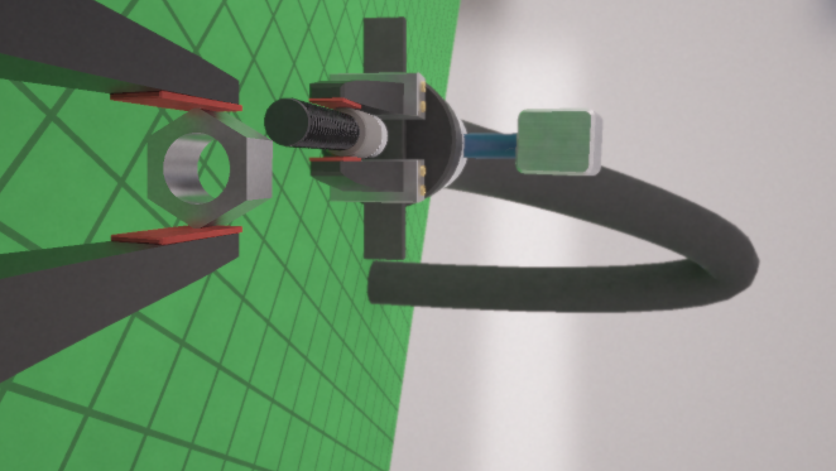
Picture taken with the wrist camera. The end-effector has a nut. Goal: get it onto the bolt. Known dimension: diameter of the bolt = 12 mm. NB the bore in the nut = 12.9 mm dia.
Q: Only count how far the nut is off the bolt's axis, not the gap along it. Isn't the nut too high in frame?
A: No
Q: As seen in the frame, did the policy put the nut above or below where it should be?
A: Below
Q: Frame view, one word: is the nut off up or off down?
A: down
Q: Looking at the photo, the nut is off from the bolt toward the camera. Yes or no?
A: No
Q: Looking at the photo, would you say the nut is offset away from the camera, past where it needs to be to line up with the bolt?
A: Yes
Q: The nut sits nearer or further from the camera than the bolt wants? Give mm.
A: Further, 2.5 mm.
